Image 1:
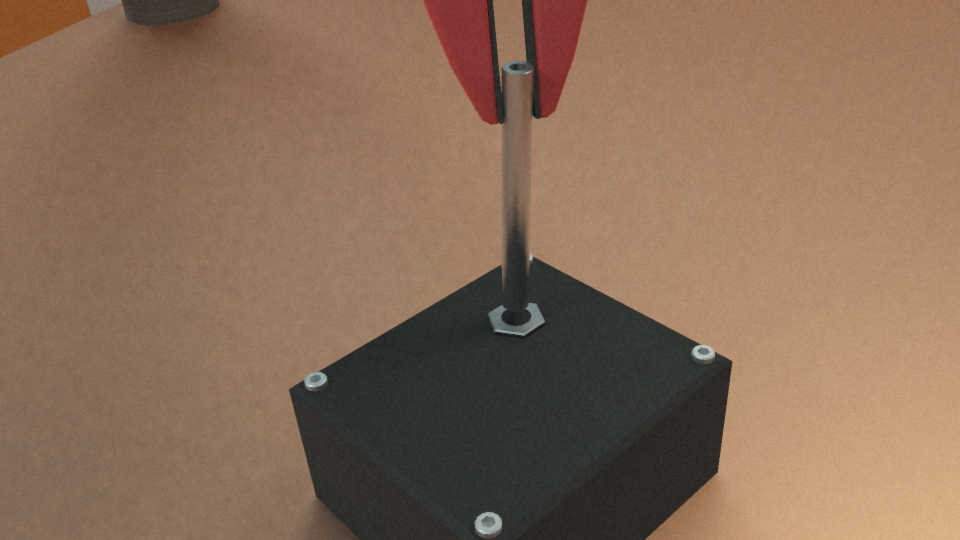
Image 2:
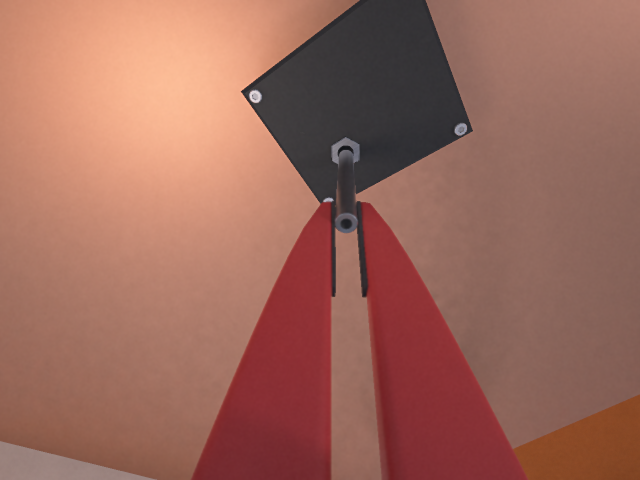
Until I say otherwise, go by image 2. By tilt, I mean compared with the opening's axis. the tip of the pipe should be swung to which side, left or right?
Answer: left
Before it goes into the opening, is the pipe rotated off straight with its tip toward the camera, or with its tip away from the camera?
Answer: It's rotated with its tip away from the camera.
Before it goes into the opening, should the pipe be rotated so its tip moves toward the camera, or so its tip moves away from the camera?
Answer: It should be rotated so its tip moves toward the camera.
